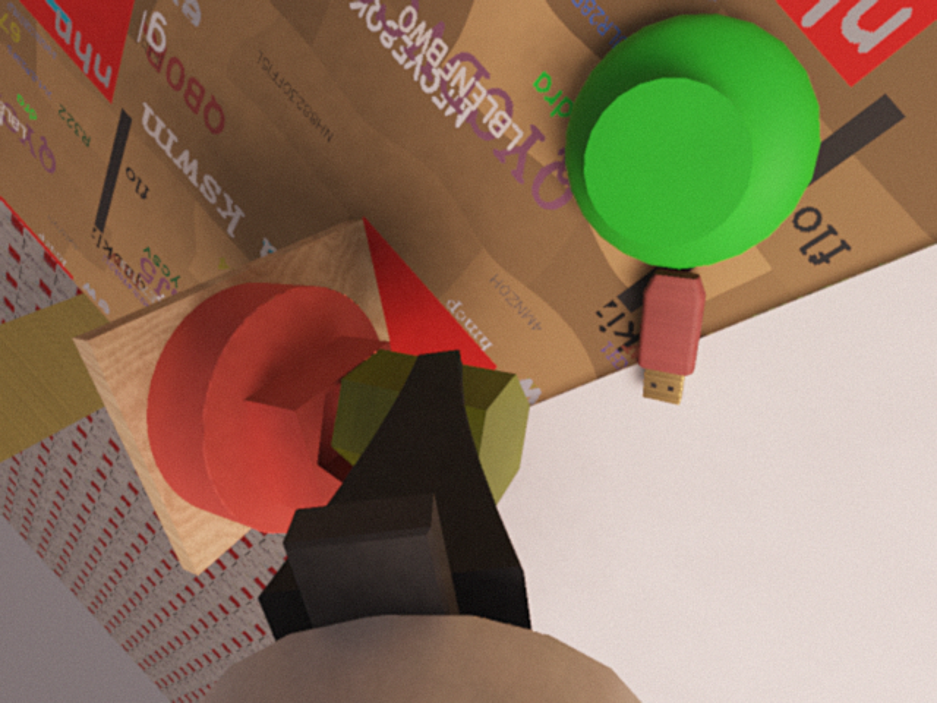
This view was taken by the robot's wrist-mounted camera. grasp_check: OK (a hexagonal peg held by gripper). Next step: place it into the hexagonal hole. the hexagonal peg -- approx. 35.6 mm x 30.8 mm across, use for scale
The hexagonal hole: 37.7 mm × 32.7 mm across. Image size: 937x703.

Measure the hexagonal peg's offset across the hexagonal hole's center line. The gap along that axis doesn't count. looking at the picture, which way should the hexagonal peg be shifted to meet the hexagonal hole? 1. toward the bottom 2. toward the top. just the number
1
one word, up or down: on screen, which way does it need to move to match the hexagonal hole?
down
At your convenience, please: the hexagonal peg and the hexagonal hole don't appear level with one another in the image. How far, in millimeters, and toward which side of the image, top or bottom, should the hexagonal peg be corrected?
Toward the bottom, 5.1 mm
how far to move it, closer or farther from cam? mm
farther, 2.2 mm
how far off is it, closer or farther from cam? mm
closer, 2.2 mm
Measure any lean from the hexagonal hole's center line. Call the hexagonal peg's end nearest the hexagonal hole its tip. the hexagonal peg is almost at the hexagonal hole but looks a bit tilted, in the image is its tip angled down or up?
its tip is angled up.
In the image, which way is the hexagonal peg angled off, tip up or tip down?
Tip up
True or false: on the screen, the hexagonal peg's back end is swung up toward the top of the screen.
False
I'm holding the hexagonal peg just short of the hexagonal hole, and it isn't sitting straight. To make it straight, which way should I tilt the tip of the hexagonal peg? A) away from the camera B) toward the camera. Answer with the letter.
A
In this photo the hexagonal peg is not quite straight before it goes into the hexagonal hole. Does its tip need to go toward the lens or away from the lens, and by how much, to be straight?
Away from the lens, 5°
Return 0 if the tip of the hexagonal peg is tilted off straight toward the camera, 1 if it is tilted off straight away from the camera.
0
